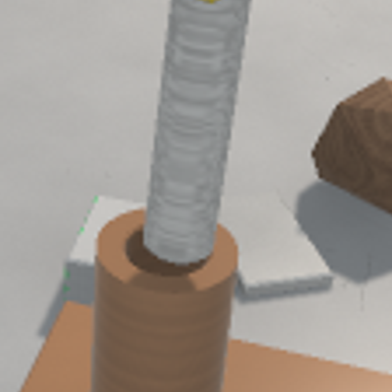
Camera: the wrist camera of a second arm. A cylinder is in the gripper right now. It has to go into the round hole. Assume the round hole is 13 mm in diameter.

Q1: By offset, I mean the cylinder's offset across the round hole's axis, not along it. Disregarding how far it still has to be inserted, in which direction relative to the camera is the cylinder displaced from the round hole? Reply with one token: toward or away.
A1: toward
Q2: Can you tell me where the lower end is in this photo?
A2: (177, 247)
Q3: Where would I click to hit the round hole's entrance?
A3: (166, 247)
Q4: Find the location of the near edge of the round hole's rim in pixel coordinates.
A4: (164, 274)
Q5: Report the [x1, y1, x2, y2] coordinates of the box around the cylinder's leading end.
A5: [149, 232, 205, 263]
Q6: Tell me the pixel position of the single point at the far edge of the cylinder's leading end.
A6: (178, 232)
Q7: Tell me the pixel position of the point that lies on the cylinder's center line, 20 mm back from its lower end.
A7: (193, 128)
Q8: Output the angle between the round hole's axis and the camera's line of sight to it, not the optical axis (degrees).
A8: 53
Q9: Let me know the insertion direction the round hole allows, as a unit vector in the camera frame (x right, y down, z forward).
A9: [0.01, 0.83, 0.56]
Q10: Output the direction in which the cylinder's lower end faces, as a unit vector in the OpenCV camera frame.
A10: [-0.03, 0.85, 0.52]
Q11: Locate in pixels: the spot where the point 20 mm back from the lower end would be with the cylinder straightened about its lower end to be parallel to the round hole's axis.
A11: (187, 132)
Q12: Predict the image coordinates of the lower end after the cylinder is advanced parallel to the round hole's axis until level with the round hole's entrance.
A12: (175, 271)
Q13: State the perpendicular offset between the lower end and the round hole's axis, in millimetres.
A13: 5.8
